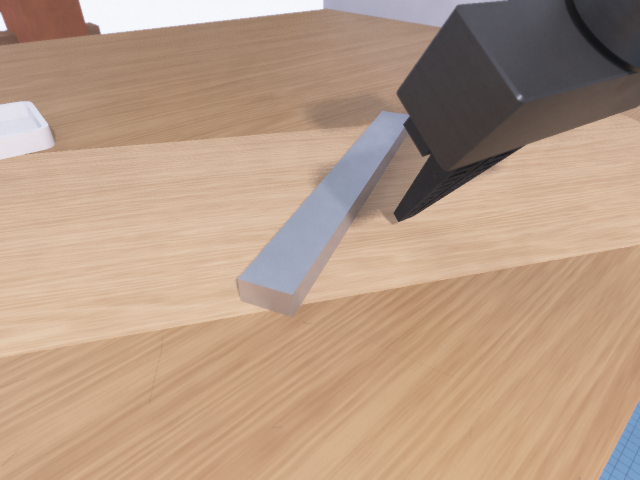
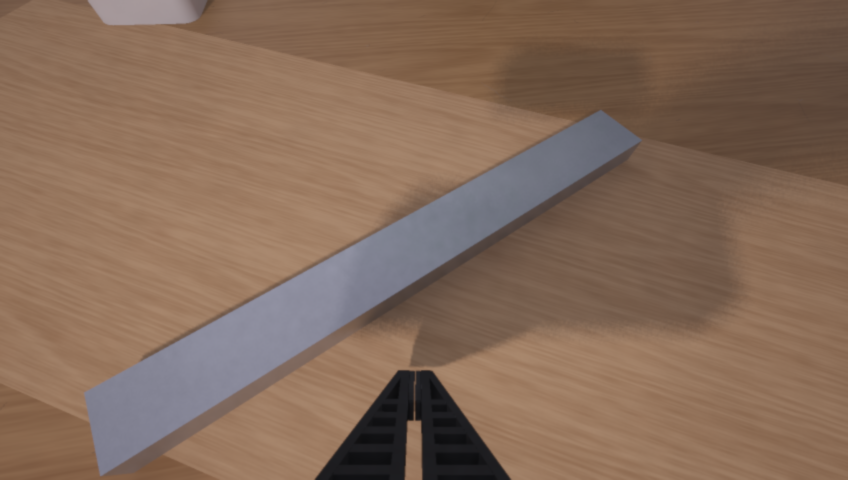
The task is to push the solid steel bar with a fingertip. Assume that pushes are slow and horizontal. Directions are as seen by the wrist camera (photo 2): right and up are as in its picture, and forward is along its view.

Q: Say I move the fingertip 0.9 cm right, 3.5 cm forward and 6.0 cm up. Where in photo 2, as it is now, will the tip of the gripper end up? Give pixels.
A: (437, 220)

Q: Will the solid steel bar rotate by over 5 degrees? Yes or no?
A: No

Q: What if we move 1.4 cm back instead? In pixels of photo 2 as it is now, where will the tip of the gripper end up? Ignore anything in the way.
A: (413, 395)
